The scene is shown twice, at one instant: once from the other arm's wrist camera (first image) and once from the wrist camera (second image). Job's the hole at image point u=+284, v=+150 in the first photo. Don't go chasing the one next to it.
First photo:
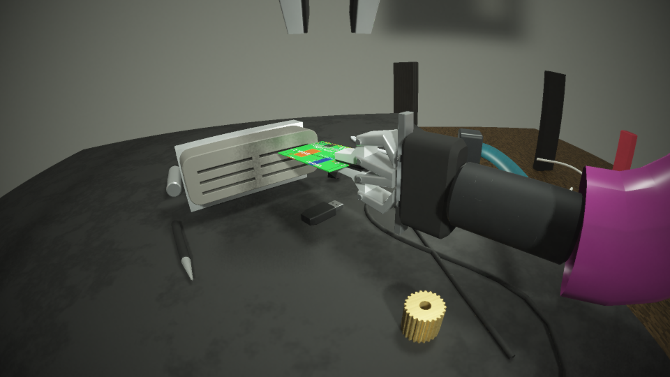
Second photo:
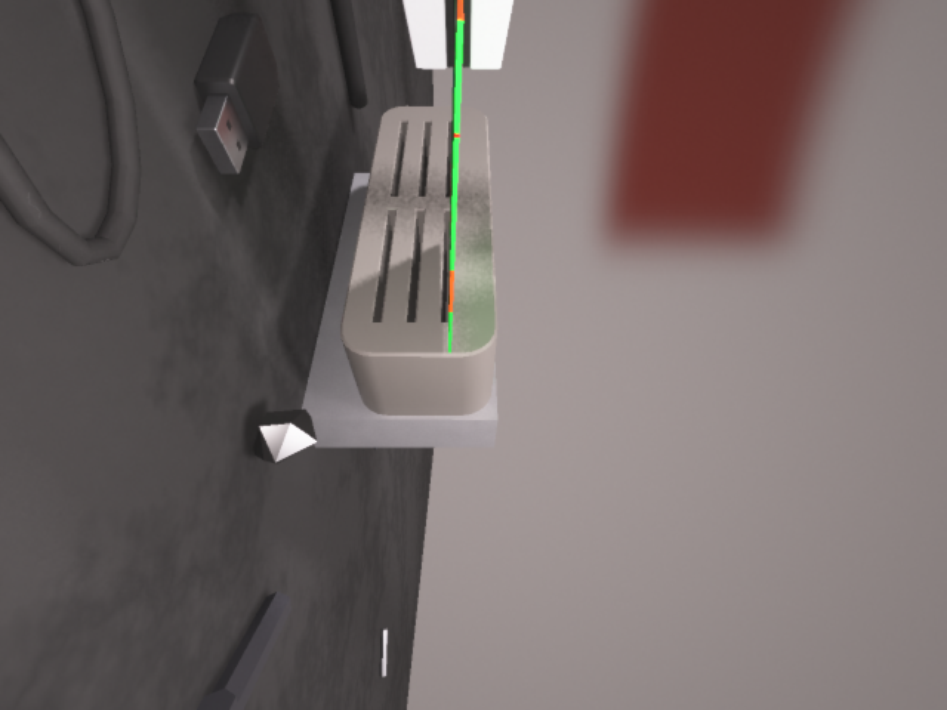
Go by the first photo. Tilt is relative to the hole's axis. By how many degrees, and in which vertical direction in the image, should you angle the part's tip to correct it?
4° up
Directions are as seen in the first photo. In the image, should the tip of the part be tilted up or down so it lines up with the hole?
up
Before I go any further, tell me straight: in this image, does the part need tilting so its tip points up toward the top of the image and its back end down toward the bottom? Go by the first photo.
Yes
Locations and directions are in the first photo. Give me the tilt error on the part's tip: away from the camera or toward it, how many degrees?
Toward the camera, 2°
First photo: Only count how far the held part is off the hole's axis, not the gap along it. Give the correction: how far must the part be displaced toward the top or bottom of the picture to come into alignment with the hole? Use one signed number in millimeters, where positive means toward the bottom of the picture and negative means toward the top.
+10.4 mm
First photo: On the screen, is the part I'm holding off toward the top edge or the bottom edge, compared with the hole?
top
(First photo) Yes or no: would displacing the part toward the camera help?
Yes
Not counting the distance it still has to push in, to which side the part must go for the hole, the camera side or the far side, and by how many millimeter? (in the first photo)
To the camera side, 12.6 mm.
